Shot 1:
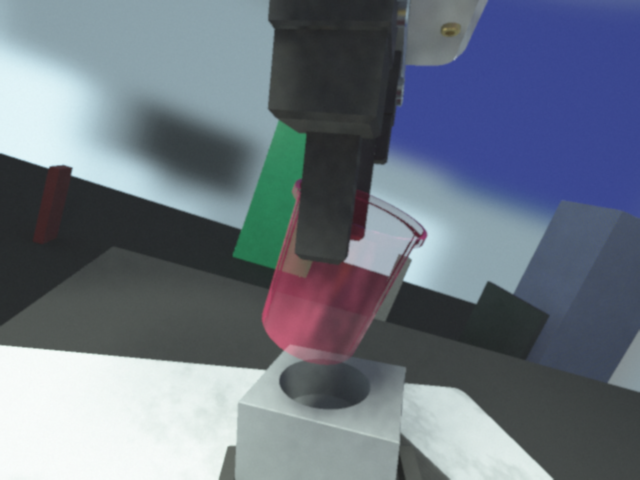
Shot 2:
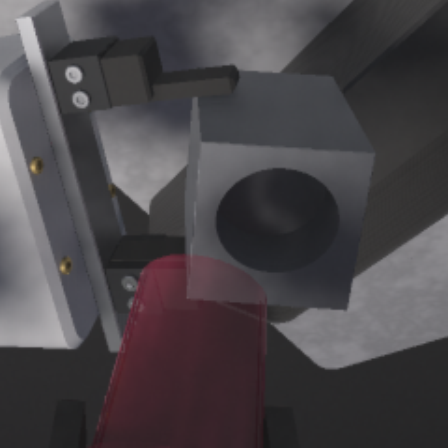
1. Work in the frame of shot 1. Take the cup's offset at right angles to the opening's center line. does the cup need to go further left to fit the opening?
no
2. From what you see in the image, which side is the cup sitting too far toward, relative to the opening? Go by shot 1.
The left
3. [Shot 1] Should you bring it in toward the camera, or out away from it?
Out away from it
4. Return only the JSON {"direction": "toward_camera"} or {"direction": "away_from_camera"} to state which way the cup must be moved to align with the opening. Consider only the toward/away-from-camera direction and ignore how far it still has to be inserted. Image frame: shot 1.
{"direction": "away_from_camera"}
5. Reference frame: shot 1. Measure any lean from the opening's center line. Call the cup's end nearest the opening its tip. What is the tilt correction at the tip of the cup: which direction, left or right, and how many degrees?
Right, 16°
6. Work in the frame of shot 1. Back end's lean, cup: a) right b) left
a
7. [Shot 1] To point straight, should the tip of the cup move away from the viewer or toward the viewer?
toward
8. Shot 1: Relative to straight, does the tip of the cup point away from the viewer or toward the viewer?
away
